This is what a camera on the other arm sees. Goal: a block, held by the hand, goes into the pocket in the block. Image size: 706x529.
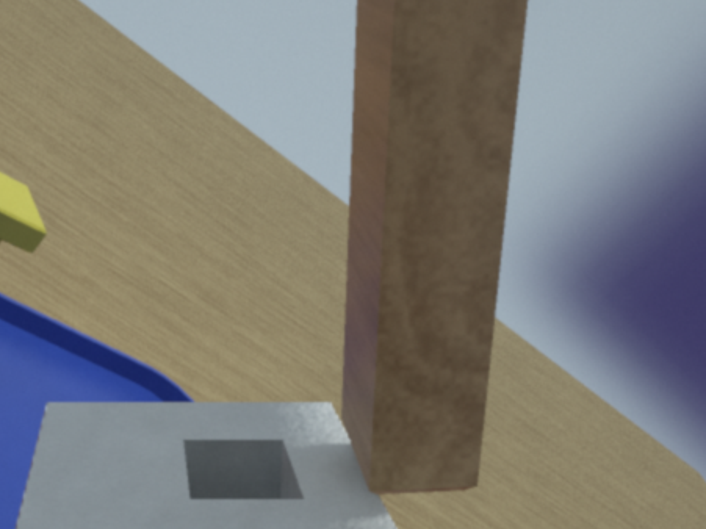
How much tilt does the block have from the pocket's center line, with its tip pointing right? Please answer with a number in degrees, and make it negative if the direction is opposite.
2
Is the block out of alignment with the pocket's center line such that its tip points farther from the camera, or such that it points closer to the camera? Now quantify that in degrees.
Farther, 7°
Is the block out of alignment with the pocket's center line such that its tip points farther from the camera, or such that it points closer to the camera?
Farther
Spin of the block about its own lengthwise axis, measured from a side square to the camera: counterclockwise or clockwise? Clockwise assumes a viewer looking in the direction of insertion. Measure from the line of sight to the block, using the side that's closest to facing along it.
Counterclockwise
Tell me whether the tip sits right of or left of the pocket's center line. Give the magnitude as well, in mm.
Right, 17.0 mm
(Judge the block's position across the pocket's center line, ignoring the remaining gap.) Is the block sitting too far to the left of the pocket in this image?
No
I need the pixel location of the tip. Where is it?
(404, 458)
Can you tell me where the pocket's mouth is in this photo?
(239, 467)
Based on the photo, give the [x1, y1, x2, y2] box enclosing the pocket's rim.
[183, 439, 304, 499]
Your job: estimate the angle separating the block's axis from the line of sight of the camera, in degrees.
63°
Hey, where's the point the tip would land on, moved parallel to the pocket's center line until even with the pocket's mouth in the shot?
(403, 469)
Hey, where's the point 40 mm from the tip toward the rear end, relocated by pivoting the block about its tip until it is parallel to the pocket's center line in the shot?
(442, 49)
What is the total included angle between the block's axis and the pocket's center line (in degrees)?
7°
